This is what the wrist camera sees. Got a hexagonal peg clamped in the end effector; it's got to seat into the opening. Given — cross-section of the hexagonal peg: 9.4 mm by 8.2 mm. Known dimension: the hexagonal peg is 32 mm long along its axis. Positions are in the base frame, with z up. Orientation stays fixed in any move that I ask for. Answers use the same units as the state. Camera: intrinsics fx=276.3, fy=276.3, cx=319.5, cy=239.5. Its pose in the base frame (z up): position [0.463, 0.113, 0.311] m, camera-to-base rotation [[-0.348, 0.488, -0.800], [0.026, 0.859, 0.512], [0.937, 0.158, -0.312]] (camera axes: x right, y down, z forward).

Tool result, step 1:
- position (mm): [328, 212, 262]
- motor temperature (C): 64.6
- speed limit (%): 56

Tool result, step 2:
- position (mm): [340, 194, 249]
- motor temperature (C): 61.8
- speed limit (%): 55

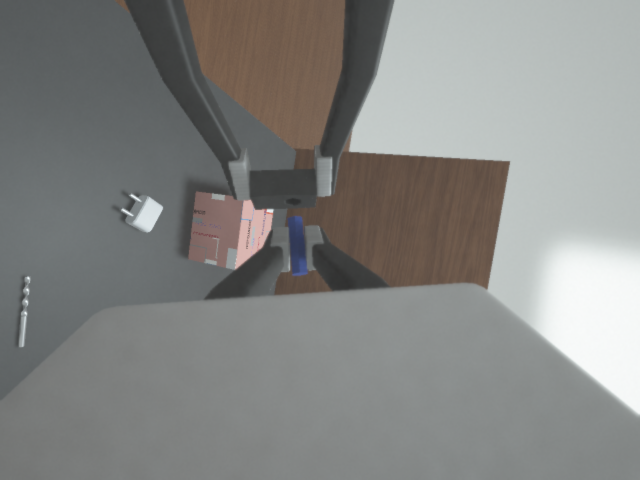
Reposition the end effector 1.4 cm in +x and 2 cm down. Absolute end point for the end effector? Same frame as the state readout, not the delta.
[354, 194, 229]
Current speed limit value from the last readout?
55%
